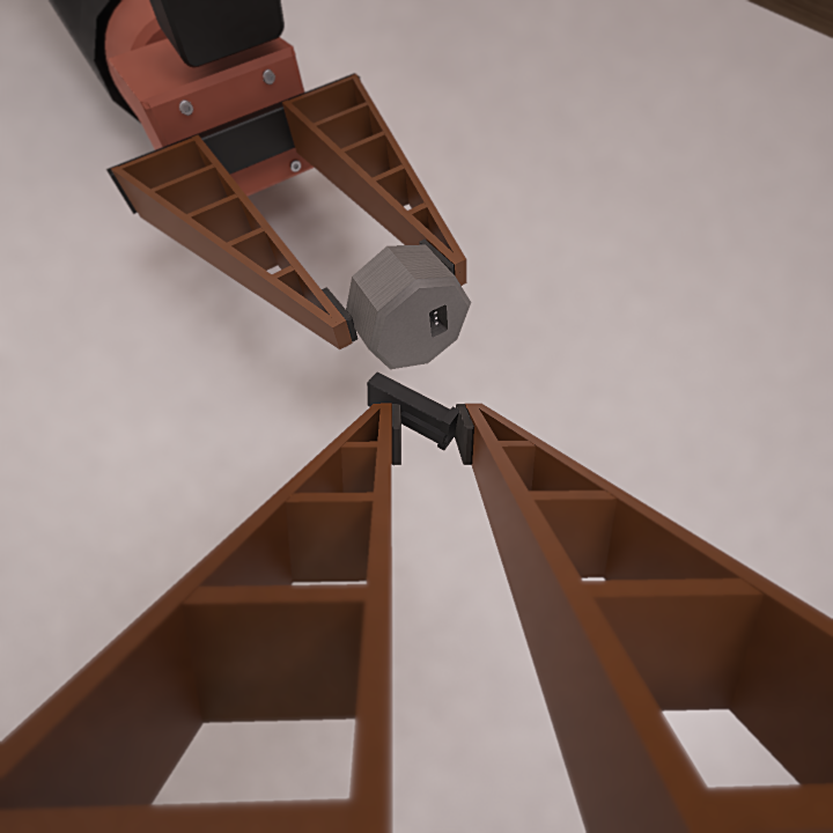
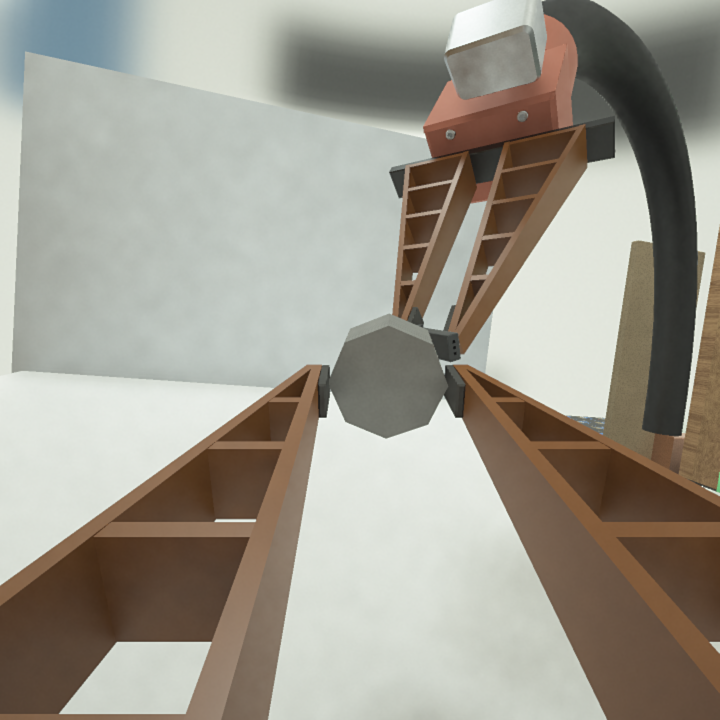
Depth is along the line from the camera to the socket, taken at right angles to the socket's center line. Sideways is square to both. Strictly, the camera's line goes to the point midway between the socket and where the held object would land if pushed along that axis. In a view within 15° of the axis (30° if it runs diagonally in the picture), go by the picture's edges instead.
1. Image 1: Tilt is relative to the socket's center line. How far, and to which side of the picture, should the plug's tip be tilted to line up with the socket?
25.8° to the right

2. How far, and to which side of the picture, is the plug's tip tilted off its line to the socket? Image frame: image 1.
25.8° to the left

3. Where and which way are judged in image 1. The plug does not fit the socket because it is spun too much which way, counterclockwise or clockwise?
clockwise

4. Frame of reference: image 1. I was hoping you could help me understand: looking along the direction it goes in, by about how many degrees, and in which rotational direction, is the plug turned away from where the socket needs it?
9.1° clockwise

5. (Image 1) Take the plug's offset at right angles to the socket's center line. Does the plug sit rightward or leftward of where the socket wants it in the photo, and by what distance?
Leftward, 24.0 mm

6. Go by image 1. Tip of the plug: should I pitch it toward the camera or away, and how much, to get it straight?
Away, 16.8°

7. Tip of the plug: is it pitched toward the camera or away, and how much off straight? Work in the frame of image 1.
Toward, 16.8°

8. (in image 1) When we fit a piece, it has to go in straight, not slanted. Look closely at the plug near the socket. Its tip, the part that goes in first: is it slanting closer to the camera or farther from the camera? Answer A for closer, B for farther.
A

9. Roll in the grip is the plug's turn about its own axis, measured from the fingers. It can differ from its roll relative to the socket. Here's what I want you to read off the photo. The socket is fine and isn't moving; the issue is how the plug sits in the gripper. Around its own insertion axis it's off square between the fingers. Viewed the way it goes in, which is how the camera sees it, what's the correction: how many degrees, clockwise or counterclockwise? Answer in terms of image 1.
3.4 degrees counterclockwise
